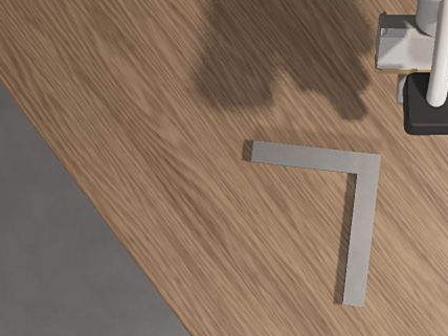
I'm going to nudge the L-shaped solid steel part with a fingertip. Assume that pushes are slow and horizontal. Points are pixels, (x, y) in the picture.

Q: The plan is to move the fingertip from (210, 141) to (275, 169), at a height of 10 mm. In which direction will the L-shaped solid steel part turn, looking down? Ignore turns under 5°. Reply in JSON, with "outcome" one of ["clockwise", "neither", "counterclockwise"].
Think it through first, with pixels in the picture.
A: In the picture, it goes mostly right.
The center of mass is at (338, 199).
The push's line passes through the center of mass.
Pushing right, through the center of mass, slides it with almost no turn.
Answer: {"outcome": "neither"}
